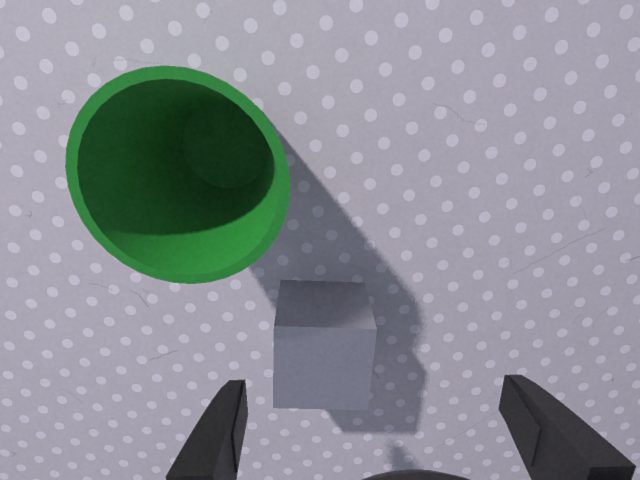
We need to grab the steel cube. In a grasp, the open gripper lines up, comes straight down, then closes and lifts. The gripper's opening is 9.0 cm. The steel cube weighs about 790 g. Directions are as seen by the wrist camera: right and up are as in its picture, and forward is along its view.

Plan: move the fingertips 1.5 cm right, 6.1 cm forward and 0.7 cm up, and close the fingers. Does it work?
No.

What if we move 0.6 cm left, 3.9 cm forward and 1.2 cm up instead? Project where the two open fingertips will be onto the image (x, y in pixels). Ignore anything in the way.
(248, 338) and (450, 334)
